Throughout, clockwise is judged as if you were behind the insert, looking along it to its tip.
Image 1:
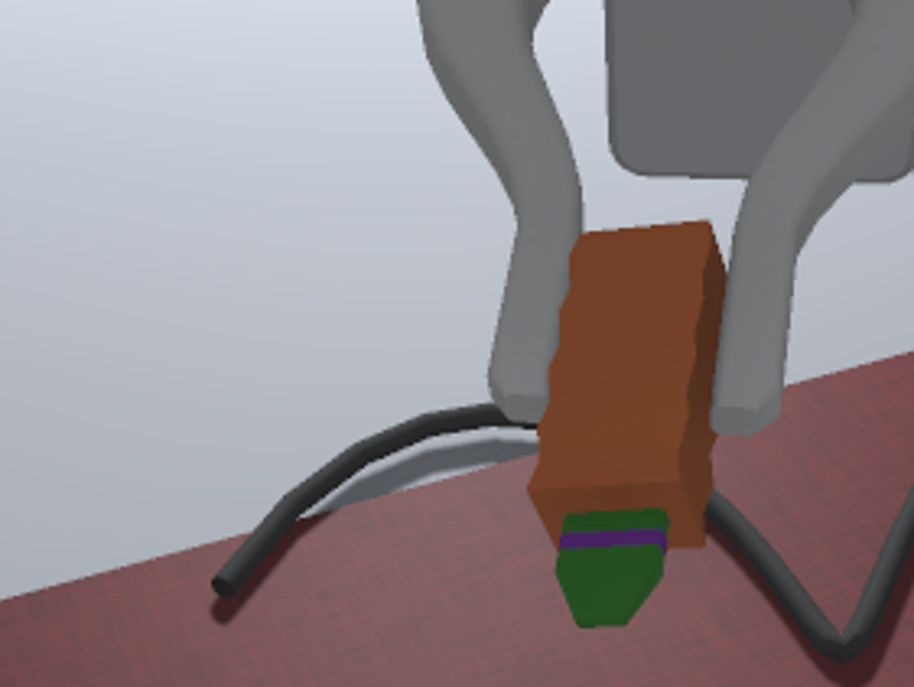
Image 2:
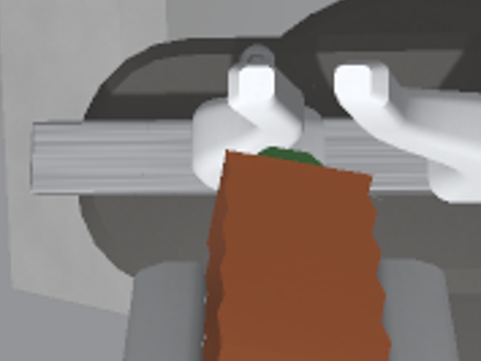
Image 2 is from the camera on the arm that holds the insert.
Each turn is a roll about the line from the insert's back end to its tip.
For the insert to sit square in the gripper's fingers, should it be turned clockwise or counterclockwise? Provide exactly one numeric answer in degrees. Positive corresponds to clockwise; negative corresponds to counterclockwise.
-11.9
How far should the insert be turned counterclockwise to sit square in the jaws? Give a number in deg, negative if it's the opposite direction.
11.9
